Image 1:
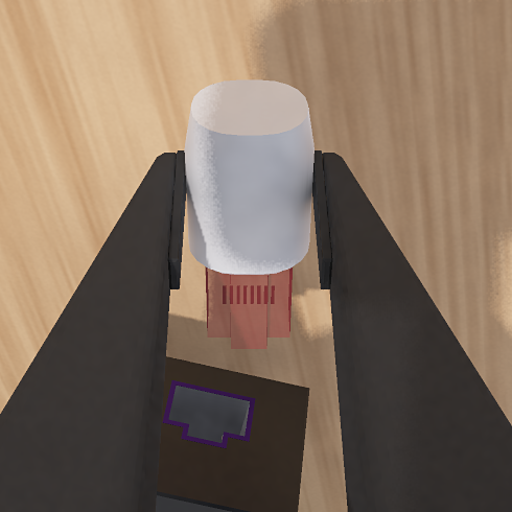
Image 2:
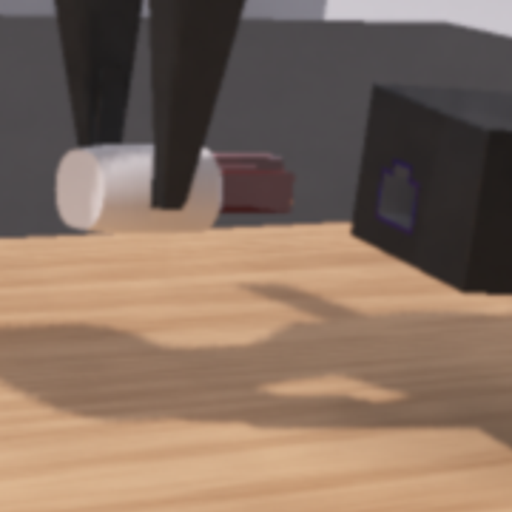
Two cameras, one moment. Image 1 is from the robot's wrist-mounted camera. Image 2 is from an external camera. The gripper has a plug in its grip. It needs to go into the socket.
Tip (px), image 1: (248, 322)
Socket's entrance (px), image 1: (209, 410)
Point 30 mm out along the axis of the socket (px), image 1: (245, 275)
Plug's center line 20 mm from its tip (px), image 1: (249, 213)
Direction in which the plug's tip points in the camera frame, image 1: [0.00, 0.78, 0.63]
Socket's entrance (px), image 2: (397, 200)
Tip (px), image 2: (273, 189)
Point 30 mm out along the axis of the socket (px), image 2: (228, 191)
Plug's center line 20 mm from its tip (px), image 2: (169, 189)
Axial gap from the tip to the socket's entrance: 21.3 mm
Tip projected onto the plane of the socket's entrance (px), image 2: (391, 196)
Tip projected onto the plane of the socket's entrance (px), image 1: (222, 414)

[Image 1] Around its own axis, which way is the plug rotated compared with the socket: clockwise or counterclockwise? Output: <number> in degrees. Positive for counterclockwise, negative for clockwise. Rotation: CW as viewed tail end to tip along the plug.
7

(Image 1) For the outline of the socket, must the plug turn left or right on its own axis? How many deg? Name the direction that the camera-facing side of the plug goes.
7° left

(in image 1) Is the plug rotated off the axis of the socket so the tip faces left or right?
Right

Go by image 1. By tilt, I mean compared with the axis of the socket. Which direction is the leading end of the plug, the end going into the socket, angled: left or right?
right

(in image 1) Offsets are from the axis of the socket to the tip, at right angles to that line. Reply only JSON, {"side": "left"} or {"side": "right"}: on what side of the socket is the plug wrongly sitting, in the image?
{"side": "right"}

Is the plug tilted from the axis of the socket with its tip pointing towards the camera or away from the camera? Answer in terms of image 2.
Away
